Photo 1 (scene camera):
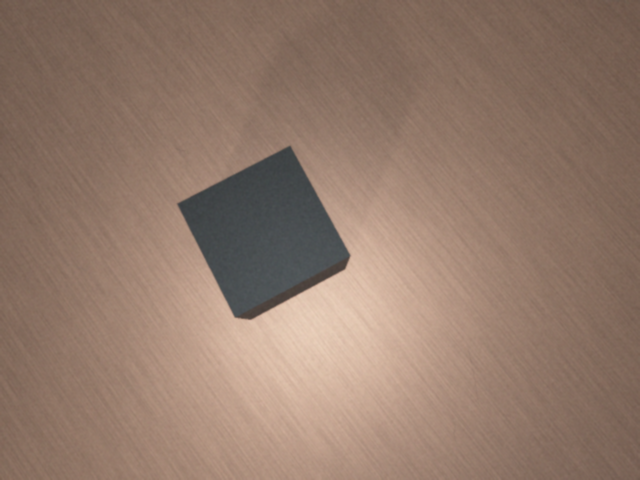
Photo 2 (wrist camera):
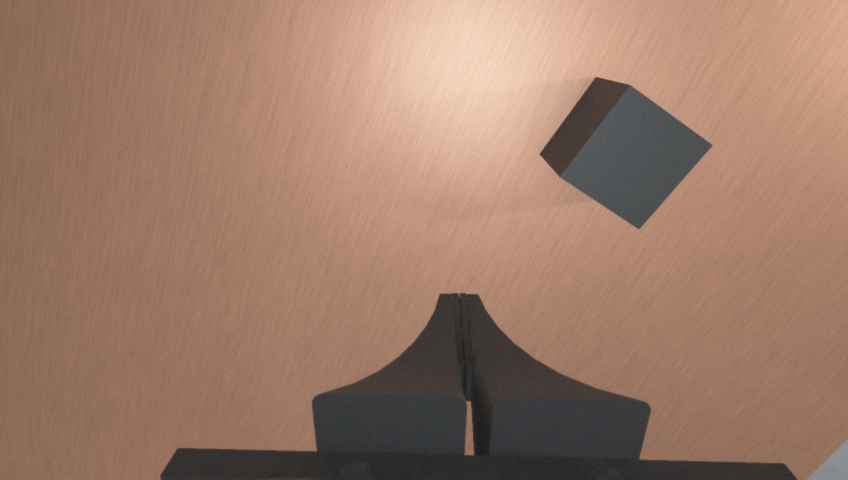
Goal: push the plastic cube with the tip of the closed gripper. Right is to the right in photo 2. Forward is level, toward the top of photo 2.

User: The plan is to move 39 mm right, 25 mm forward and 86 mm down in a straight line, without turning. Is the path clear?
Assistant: No.
